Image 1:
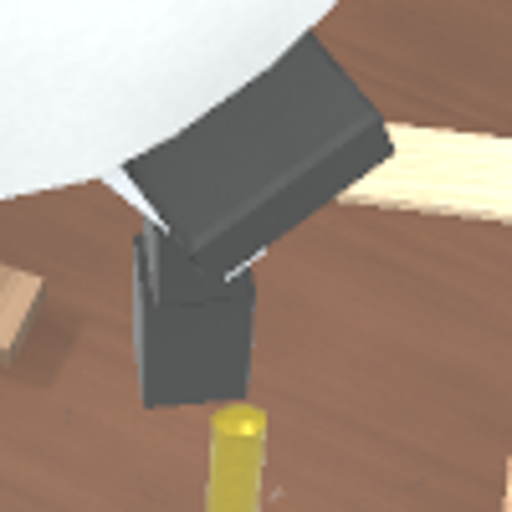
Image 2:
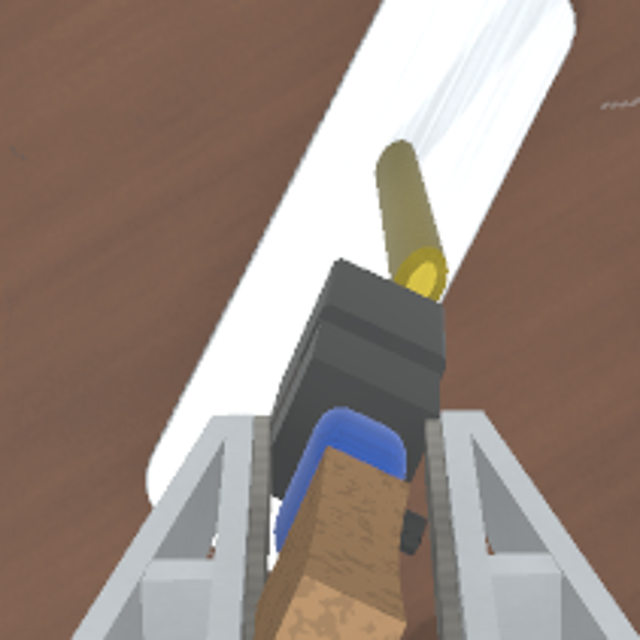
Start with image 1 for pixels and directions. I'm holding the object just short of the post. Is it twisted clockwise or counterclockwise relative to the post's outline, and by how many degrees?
Counterclockwise, 3 degrees.
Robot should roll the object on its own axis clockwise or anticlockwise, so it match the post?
clockwise
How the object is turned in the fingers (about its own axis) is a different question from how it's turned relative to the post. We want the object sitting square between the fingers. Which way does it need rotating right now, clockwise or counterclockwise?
It needs rotating counterclockwise, by 25°.
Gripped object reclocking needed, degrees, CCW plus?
+25°
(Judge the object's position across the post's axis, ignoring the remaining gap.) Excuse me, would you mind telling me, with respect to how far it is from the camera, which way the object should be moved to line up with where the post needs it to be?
Nearer the camera
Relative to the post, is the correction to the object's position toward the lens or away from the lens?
Toward the lens
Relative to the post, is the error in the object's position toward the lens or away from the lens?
Away from the lens
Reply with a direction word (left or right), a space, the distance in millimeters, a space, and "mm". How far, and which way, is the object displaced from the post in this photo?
left 6 mm
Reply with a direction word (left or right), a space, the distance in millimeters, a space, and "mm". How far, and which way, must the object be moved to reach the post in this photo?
right 6 mm
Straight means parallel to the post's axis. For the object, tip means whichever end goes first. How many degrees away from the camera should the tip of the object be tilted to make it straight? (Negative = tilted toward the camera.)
3°
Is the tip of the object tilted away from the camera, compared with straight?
No
